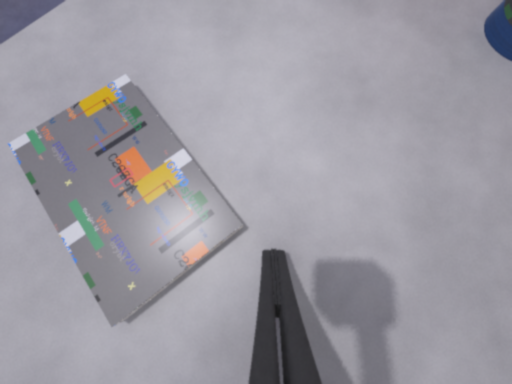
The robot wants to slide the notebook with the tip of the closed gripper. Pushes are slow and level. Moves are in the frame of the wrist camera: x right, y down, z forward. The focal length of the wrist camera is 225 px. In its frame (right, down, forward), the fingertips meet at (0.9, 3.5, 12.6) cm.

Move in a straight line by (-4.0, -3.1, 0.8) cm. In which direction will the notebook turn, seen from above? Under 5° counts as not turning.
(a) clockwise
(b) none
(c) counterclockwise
c

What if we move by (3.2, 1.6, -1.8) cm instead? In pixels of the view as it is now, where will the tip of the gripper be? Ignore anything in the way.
(343, 299)
